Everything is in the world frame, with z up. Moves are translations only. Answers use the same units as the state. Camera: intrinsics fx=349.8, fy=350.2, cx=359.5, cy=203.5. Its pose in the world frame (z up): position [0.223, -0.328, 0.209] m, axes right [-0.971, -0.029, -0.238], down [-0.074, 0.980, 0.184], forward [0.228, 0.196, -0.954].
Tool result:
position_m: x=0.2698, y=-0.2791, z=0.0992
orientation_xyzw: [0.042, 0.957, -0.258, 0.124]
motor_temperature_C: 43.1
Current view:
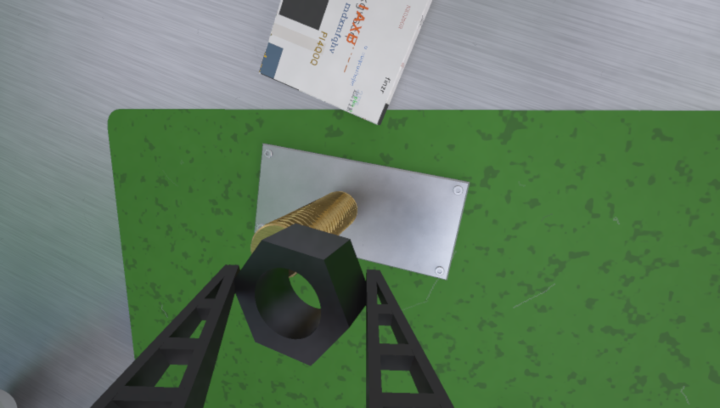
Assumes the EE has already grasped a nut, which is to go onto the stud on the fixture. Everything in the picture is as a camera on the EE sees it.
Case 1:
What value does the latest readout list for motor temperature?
43.1 C

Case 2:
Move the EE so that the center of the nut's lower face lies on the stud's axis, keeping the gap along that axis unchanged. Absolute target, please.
x=0.2883, y=-0.2859, z=0.0992
